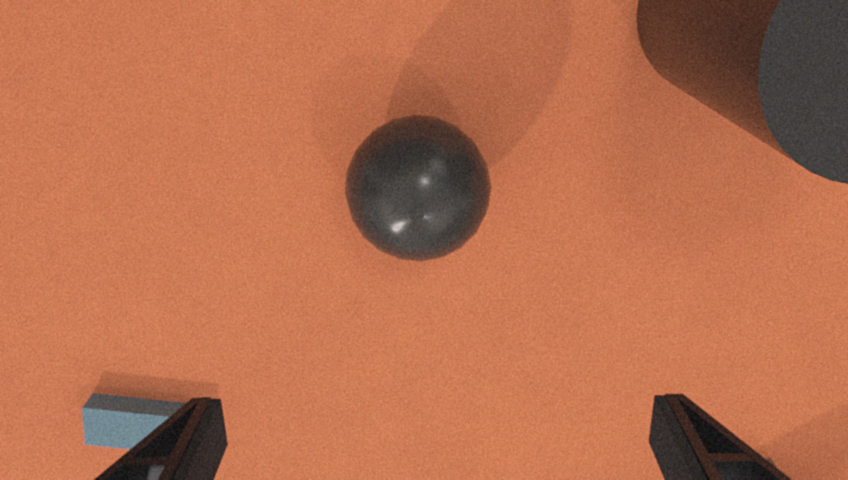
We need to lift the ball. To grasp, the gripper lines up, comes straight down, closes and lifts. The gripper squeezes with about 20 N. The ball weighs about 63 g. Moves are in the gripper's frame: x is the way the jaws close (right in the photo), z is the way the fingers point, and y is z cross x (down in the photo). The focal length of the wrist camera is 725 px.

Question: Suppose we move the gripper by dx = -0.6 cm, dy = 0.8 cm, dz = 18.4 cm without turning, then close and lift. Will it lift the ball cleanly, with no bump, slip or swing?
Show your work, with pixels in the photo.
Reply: Open fingertips: (325, 169) and (513, 166)
Their height above the table: 1.1 cm
Way in: clear.
The fingers overlap it by 4.8 cm from their tips.
Width at the pads: 5.8 cm
Once gripped, the pads press on it head-on.
Weight: about 63 g
Center of mass: (418, 188), 0.3 cm horizontally from the middle of where it's gripped
The pads can hold that.
Answer: Yes
